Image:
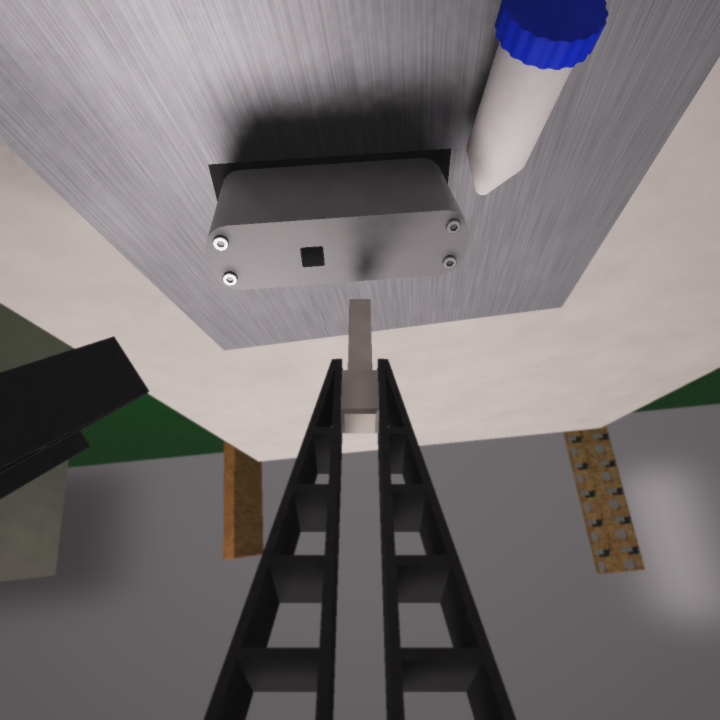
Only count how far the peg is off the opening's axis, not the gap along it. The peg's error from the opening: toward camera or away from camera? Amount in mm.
Away from camera, 16 mm.
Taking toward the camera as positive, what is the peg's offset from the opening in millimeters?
-16 mm
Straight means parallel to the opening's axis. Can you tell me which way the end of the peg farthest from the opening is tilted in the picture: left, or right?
Left
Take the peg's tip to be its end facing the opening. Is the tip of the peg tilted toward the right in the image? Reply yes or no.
yes
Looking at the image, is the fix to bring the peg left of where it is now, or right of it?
The fix is to bring it left.
